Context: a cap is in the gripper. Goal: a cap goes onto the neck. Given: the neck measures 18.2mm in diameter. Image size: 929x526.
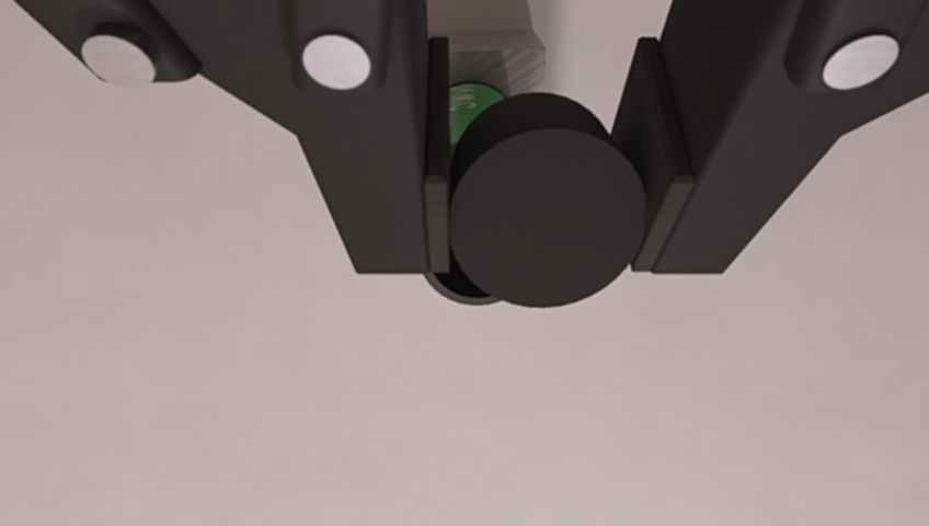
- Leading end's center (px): [532, 174]
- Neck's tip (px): [477, 257]
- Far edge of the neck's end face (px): [486, 306]
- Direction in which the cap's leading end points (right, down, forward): [0.00, -0.49, 0.87]
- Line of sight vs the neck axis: 29°
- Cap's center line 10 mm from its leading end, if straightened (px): [541, 205]
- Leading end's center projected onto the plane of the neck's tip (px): [527, 157]
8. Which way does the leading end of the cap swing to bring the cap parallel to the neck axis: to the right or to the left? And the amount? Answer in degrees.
0°
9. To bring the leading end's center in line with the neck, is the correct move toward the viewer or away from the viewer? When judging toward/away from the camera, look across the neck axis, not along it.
Away
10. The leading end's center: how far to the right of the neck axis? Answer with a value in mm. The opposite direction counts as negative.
9.3
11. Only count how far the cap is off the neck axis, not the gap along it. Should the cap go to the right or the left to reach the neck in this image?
The left
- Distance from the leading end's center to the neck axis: 17.2 mm
